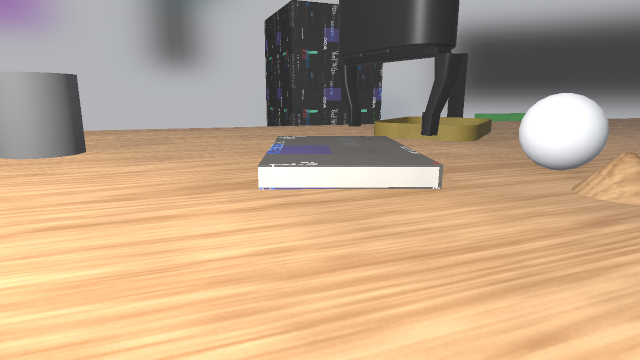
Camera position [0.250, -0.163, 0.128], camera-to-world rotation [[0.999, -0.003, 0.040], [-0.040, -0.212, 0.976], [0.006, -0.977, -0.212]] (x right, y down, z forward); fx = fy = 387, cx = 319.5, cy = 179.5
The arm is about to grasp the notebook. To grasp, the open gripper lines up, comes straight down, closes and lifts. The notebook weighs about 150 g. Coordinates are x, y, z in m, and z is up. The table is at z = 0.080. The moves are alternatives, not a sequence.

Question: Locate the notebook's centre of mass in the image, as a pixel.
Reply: [339, 155]

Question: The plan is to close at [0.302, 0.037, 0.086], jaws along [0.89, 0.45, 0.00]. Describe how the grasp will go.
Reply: It slips out as the fingers close.

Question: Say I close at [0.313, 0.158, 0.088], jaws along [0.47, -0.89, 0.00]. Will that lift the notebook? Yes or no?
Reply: No
